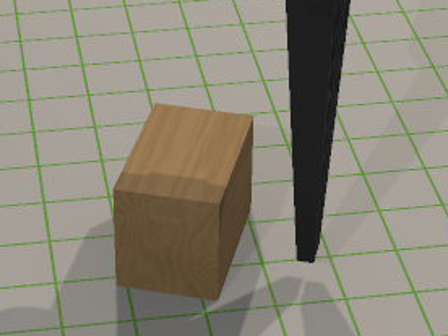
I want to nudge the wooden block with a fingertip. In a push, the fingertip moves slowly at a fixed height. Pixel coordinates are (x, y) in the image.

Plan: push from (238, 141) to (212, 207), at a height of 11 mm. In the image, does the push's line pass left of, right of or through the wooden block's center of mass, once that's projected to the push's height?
Right of it

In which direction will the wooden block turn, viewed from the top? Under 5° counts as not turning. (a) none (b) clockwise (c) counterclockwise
b
